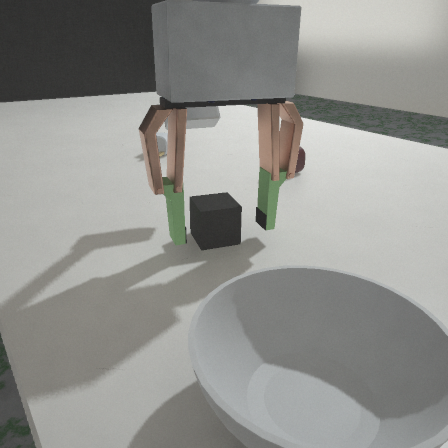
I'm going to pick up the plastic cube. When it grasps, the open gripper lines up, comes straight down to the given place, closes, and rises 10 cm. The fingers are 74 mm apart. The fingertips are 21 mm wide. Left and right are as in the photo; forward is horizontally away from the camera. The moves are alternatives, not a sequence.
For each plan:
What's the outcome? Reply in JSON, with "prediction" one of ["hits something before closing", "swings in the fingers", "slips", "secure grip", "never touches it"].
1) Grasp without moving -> {"prediction": "secure grip"}
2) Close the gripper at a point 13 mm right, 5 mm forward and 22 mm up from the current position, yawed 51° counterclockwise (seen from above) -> {"prediction": "slips"}
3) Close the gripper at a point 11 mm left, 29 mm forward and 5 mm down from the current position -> {"prediction": "secure grip"}
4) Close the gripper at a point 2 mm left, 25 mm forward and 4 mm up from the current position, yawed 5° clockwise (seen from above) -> {"prediction": "secure grip"}
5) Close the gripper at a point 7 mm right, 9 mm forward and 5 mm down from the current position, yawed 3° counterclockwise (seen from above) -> {"prediction": "secure grip"}
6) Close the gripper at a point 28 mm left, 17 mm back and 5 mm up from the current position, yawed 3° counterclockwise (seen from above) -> {"prediction": "hits something before closing"}
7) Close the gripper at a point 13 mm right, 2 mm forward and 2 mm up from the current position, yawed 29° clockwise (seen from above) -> {"prediction": "hits something before closing"}
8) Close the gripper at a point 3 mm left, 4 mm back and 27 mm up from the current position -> {"prediction": "never touches it"}
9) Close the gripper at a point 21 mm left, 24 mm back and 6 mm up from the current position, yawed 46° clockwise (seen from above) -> {"prediction": "never touches it"}
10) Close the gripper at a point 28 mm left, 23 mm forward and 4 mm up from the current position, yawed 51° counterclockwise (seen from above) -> {"prediction": "slips"}
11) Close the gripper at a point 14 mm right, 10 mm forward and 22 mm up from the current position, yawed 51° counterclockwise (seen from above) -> {"prediction": "slips"}
